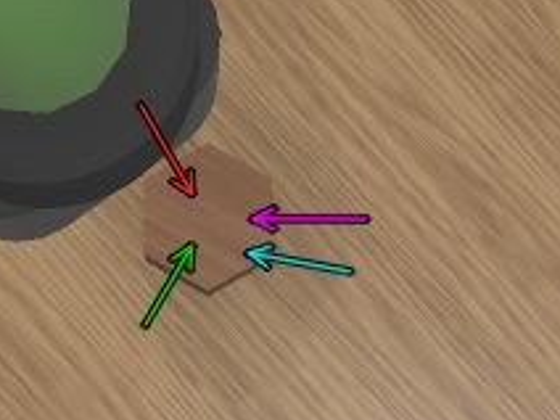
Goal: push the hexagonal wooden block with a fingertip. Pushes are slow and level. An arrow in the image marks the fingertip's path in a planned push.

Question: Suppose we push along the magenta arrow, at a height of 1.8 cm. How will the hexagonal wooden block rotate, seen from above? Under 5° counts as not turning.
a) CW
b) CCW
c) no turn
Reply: c
